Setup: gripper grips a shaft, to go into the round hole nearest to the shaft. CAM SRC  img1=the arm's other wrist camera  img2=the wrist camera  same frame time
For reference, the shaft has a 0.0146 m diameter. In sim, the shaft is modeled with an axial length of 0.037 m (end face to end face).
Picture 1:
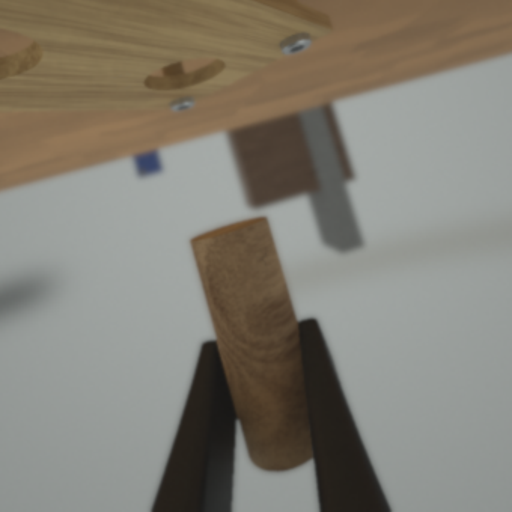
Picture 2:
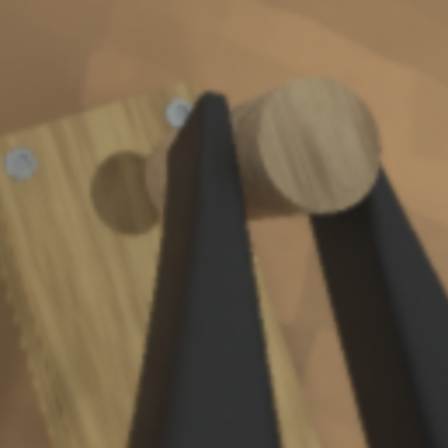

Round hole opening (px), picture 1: [185, 75]
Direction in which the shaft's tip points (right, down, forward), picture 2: [-0.25, 0.21, 0.95]
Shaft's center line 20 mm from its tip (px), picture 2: [251, 161]
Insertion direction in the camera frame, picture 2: [-0.25, 0.21, 0.95]
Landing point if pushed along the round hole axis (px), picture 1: [185, 75]
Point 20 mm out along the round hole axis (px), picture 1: [214, 178]
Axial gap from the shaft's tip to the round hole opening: 29.2 mm
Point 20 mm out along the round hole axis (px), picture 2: [170, 182]
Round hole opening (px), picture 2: [131, 192]
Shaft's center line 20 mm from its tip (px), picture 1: [260, 338]
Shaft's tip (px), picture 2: [191, 177]
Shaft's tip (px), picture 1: [228, 227]
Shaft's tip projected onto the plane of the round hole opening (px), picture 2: [131, 193]
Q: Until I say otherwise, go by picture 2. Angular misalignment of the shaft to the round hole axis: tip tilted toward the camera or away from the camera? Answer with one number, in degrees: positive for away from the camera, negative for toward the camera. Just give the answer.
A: 0
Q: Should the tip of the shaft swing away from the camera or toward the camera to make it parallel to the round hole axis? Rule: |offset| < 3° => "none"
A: none
